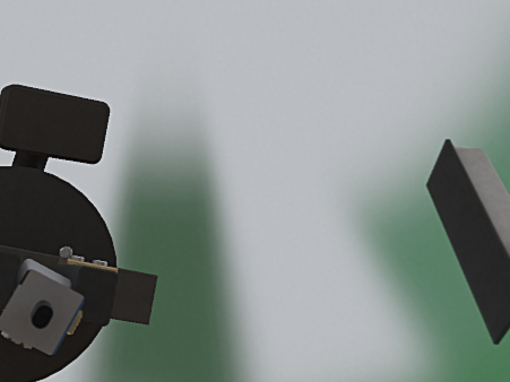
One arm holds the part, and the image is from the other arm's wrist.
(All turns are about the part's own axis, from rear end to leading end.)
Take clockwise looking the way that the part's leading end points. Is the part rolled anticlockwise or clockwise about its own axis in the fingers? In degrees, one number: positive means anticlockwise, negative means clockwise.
+17
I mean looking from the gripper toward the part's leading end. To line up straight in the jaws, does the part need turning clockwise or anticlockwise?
Clockwise
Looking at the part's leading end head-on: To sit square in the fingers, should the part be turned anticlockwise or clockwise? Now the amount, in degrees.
Anticlockwise, 17°
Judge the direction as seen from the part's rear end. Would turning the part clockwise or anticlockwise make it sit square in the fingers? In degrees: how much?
Clockwise, 17°
